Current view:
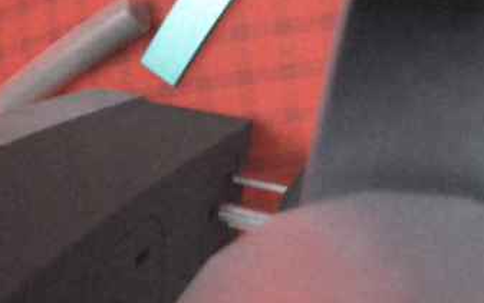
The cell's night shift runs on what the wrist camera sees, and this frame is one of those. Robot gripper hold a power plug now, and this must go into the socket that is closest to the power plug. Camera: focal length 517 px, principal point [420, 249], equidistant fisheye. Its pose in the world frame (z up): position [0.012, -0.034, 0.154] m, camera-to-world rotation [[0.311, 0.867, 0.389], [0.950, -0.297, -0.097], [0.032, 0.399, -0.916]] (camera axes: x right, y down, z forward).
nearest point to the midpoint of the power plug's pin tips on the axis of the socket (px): [225, 207]
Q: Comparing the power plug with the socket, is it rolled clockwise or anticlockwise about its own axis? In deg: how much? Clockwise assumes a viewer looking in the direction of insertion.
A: 0.0°
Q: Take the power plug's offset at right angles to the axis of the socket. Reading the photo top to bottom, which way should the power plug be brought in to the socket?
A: Toward the bottom
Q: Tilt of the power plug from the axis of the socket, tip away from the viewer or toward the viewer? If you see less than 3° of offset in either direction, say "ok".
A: ok
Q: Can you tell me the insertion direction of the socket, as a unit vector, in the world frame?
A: [-0.53, -0.85, 0.00]
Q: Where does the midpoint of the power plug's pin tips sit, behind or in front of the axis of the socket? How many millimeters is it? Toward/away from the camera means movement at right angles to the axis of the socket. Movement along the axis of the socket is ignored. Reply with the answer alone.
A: behind, 1 mm
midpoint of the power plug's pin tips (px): [227, 203]
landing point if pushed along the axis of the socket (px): [220, 202]
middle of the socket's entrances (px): [219, 205]
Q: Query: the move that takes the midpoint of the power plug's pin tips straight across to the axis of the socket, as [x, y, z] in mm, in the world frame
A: [0.6, -0.4, 1.0]
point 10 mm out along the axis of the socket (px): [255, 213]
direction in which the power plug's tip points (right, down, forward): [-0.97, -0.21, -0.12]
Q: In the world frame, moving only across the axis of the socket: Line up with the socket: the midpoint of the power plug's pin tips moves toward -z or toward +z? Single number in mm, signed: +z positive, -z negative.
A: +1
